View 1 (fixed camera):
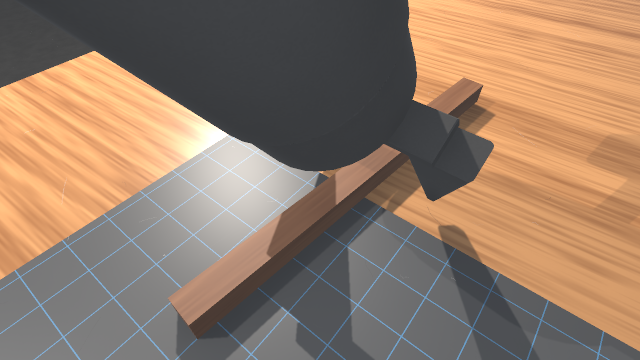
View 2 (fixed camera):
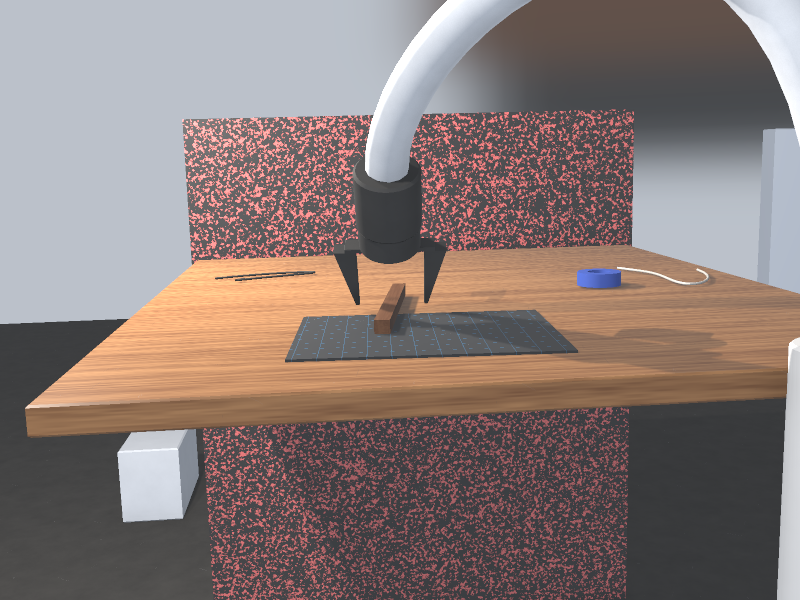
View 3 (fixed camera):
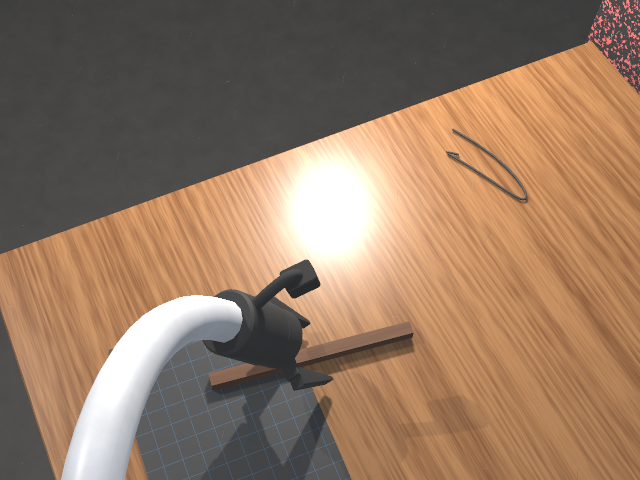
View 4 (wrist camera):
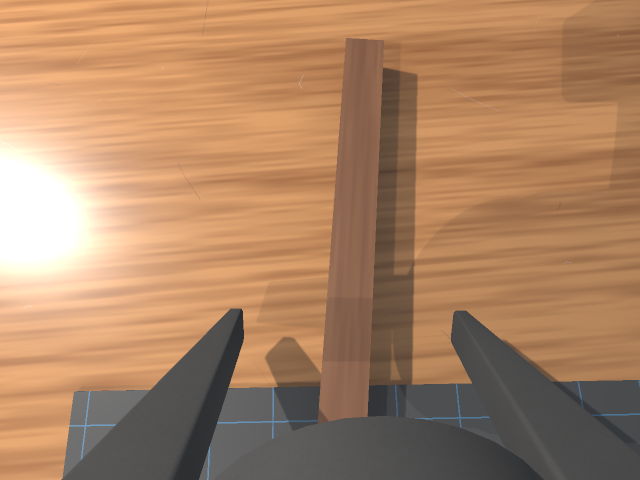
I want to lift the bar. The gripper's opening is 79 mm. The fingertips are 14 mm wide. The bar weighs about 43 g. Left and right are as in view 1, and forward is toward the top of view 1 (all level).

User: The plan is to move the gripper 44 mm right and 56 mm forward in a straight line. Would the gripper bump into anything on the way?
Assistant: No
